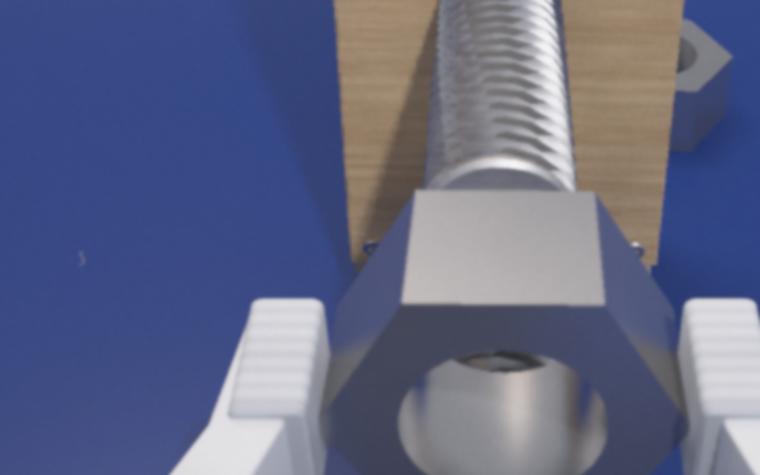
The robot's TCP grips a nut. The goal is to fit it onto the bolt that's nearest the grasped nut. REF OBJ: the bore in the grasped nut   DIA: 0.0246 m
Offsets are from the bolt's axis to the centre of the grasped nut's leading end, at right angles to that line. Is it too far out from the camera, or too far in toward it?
Too far in toward the camera, 1.6 mm.
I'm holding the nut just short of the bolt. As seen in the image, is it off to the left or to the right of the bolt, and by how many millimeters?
To the right, 0.7 mm
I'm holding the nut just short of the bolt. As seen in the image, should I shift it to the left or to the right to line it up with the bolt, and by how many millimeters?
To the left, 0.7 mm
